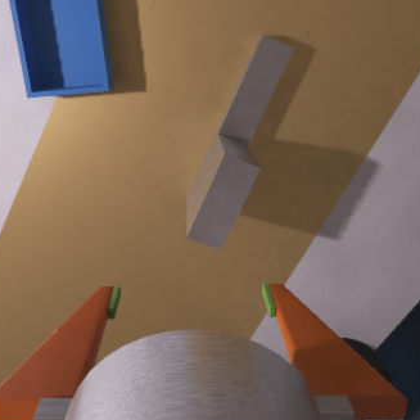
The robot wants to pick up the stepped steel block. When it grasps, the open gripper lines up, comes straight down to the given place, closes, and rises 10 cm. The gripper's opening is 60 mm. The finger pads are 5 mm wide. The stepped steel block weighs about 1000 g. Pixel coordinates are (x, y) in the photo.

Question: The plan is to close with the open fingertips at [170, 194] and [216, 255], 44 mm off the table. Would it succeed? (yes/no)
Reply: no
